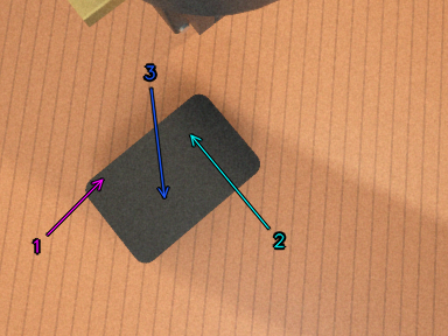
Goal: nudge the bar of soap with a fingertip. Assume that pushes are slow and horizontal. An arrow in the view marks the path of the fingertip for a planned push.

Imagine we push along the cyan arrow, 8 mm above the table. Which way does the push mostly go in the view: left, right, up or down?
up

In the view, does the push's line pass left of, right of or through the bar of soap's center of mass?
Right of it

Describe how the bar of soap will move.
It slides, and turns counterclockwise by about 40° (seen from above).
